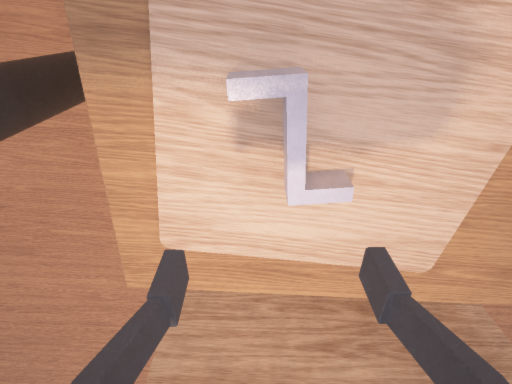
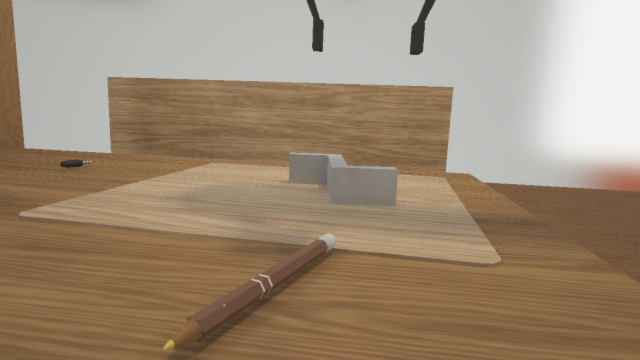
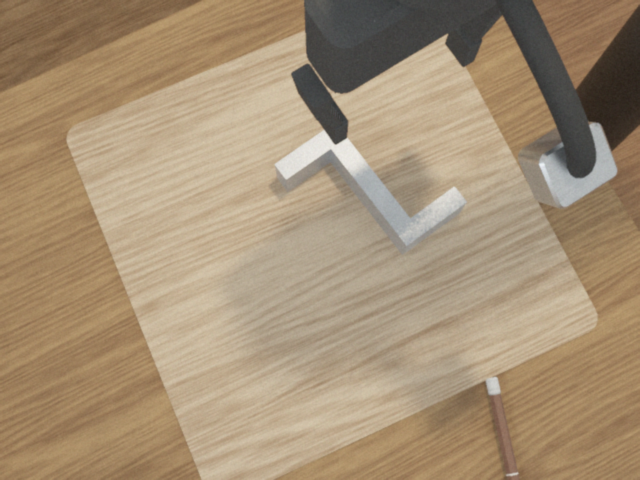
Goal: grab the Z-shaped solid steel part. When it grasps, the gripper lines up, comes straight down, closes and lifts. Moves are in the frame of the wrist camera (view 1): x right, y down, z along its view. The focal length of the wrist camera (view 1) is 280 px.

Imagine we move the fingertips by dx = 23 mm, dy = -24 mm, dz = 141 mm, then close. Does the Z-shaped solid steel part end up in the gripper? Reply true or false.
false

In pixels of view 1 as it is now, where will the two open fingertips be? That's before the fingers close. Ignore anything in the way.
[243, 205] and [332, 204]

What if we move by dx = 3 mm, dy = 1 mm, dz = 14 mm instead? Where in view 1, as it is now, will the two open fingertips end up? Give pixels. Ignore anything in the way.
[198, 260] and [357, 258]
